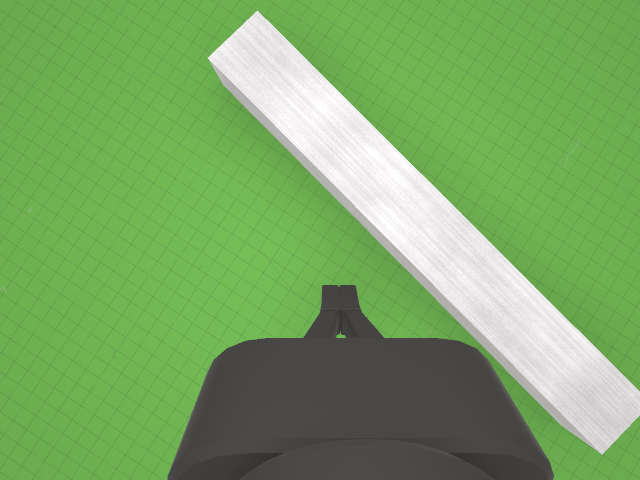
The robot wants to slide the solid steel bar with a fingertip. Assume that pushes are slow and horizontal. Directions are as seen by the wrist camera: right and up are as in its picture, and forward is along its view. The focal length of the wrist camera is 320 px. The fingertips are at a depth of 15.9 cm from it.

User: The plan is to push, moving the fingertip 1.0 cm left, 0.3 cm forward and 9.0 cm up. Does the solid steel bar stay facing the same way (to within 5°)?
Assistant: No
